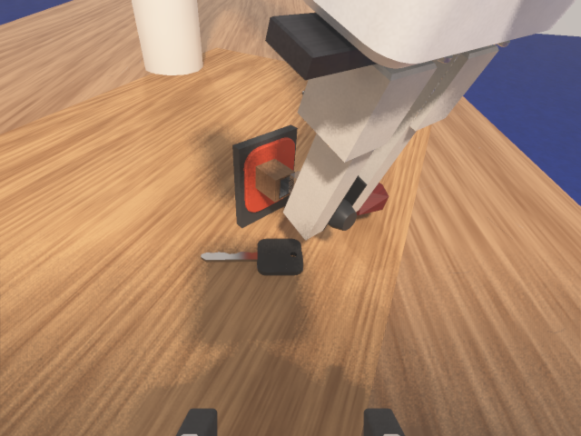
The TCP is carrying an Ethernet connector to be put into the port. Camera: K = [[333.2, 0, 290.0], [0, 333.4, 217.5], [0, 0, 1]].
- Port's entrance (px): [284, 187]
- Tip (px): [293, 181]
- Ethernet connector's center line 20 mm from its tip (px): [318, 199]
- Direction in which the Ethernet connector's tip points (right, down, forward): [-0.64, -0.53, 0.55]
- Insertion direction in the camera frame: [-0.68, -0.51, 0.53]
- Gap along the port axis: 6.5 mm
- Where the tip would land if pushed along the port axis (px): [285, 175]
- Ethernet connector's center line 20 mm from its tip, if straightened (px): [319, 198]

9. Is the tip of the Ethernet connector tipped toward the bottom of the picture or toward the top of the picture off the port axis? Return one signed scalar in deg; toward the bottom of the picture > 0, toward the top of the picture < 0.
-1.6

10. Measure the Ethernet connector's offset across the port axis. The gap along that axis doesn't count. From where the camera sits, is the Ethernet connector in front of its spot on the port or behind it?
in front

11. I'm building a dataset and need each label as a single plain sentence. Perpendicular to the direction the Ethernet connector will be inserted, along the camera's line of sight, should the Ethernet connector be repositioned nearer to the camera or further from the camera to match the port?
It should be repositioned further from the camera.

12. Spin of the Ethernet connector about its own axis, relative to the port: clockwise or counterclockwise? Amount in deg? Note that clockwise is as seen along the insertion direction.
0.0°

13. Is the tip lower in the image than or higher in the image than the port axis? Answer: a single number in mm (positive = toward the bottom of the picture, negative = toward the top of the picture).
-5.5

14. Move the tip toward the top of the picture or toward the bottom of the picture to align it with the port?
Down
